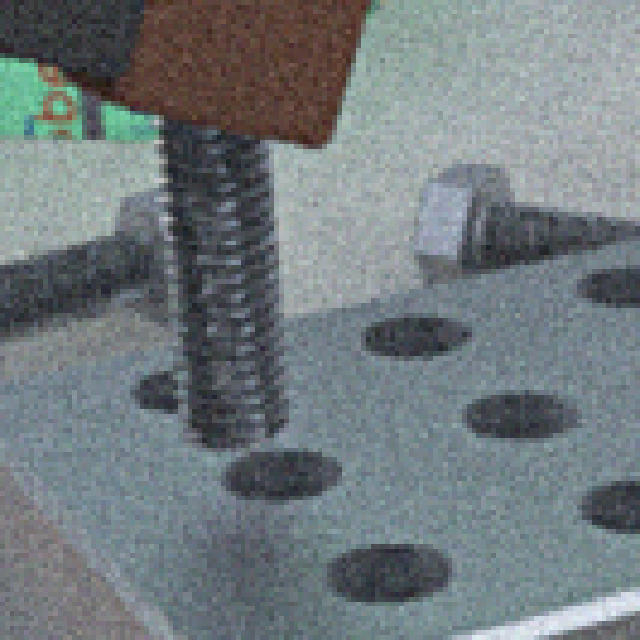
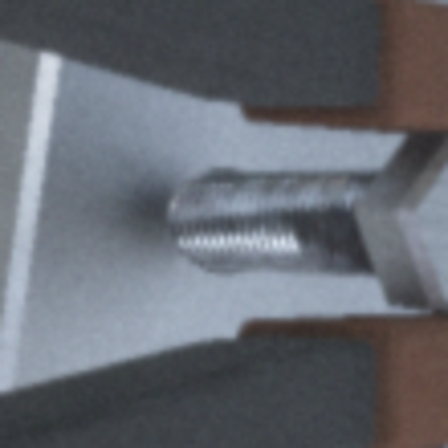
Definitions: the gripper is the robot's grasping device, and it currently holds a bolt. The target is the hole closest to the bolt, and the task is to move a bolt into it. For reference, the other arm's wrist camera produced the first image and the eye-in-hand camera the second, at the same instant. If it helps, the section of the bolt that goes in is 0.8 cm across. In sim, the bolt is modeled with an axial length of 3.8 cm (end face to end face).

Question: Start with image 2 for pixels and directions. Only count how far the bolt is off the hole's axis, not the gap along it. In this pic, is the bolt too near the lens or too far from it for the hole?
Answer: Too near

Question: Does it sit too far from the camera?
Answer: No.
